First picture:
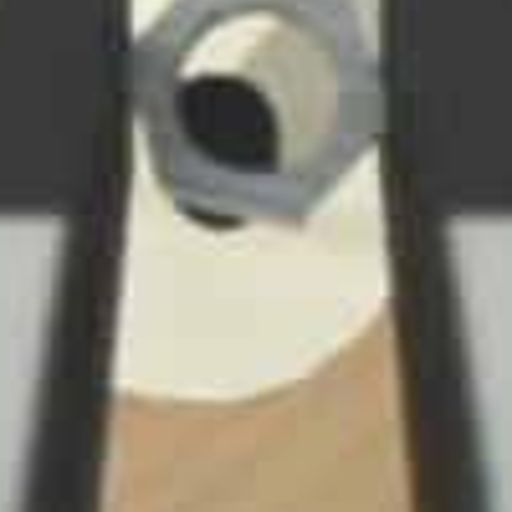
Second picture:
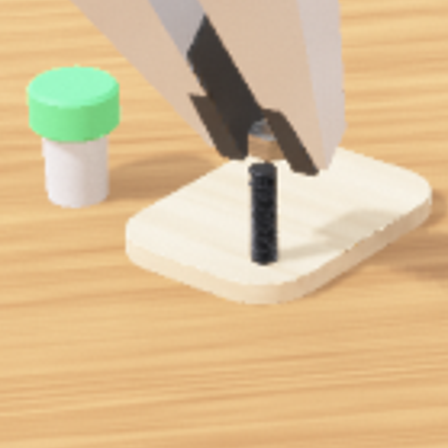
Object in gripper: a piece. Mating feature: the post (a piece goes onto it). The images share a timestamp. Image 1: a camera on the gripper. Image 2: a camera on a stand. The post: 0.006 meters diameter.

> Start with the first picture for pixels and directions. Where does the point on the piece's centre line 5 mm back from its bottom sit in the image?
(255, 85)
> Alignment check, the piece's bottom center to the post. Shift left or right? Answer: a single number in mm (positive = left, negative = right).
+2
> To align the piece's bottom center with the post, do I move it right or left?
left
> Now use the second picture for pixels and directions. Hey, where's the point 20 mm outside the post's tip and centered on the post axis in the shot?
(261, 78)
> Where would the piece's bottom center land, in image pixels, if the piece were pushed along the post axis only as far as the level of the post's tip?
(274, 166)
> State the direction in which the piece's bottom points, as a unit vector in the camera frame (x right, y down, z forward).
[0.04, 0.92, 0.40]
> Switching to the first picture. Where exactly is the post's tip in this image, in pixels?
(213, 139)
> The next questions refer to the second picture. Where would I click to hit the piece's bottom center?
(274, 151)
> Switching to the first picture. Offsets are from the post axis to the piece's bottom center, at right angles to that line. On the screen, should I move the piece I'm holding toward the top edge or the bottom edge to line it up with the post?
bottom
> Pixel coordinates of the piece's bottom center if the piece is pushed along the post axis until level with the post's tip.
(259, 105)
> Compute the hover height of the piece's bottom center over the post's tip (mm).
3 mm
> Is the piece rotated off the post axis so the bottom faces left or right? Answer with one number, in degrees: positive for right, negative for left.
+2
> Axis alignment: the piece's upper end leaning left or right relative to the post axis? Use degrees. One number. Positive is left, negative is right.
+2
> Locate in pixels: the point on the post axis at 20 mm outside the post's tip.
(203, 92)
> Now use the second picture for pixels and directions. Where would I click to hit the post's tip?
(263, 167)
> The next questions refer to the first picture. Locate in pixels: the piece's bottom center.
(259, 98)
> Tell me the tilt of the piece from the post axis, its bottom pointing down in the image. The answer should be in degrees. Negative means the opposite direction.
0
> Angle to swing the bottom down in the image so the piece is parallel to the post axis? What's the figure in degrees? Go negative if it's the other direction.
0
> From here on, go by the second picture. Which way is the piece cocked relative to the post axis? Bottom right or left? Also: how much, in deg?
right, 2°
